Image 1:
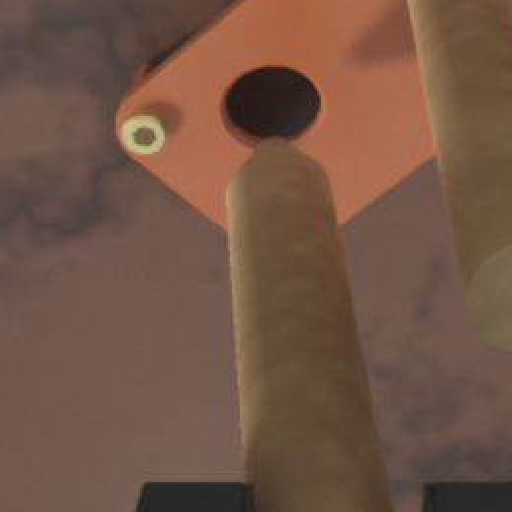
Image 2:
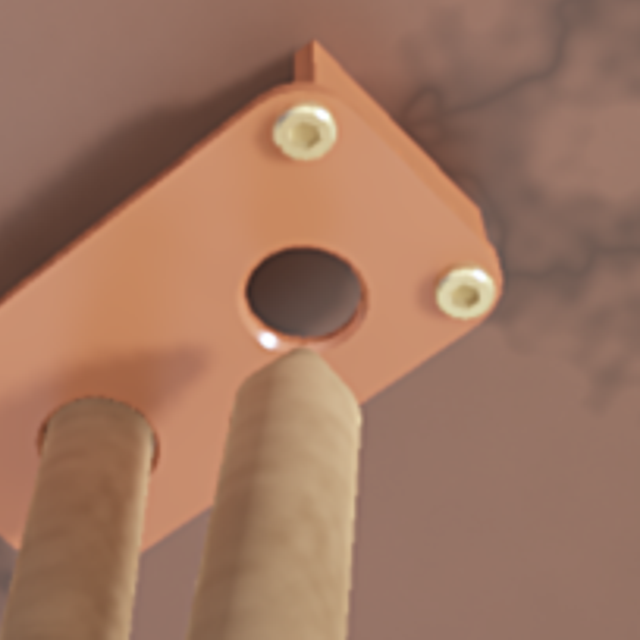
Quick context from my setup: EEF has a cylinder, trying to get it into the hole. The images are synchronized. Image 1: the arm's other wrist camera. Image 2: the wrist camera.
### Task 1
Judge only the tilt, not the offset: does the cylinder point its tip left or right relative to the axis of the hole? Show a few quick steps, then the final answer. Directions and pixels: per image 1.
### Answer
Tip at (273,150)
30 mm back along its center line: (297,333)
If it were straight, that would be at (268,333)
The difference has a component of 28.6 px right
At about 8.92 px/mm, that's 28.6 / 8.92 = 3.2 mm
Its tail end leans asin(3.2 / 30) = 6° that way, so its tip points left
So: Left
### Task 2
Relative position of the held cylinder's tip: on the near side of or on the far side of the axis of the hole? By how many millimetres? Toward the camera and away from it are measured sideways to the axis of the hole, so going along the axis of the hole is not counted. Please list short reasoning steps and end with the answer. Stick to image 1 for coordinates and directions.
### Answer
Image 1: tip at (273,150), hole at (273,108)
Image 2: tip at (302,364), hole at (302,300)
Let g be the gap along the axis, d the offset away from image 1's camera, and s the offset to the right in image 1
s ≈ 0.1 mm
In image 1 it looks 5.5 mm out along the axis: 0.62 g + 0.79 d = 5.5
In image 2 it looks 6.9 mm out along the axis: 0.61 g - 0.79 d - 0.07 s = 6.9
Solving: g = 10.1 mm, d = -1.0 mm
So: Near side, 1.0 mm
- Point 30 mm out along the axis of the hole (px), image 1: (269,268)
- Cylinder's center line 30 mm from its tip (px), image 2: (273,582)
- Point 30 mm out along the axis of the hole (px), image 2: (308,493)
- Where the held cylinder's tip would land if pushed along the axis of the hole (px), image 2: (301,307)
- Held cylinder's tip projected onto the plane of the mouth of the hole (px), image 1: (274,103)
